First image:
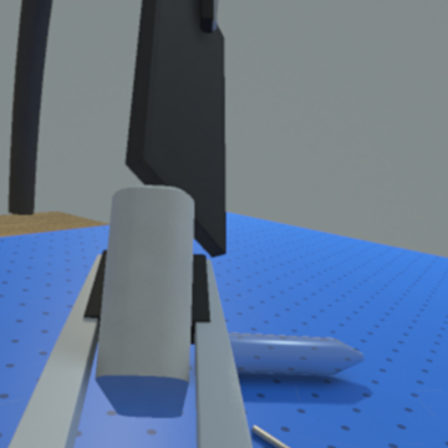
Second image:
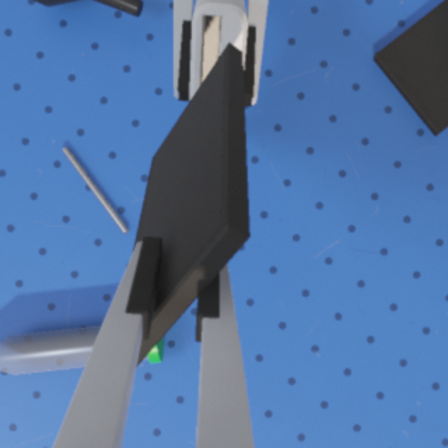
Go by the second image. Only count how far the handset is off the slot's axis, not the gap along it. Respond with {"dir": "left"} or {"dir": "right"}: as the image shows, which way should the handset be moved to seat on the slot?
{"dir": "right"}
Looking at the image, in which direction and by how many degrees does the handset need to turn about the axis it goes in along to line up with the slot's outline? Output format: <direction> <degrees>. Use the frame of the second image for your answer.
counterclockwise 30
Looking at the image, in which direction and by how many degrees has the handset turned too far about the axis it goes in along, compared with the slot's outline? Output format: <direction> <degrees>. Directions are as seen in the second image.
clockwise 30
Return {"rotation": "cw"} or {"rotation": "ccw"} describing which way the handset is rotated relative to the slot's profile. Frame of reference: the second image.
{"rotation": "cw"}
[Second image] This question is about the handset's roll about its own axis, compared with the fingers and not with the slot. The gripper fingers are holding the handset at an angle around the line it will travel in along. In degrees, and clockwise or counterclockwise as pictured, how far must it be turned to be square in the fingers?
30 degrees, counterclockwise
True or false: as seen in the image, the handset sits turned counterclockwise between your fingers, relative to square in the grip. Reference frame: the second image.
False
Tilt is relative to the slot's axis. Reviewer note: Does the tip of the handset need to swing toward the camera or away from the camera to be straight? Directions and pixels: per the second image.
The tip needs to swing 6° away from the camera.
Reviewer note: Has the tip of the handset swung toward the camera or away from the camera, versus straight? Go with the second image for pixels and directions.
The tip has swung 6° toward the camera.
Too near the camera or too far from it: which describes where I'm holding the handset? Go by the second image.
Too far from it.
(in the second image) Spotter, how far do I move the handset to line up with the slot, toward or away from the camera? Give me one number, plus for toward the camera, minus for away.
+3.4 mm
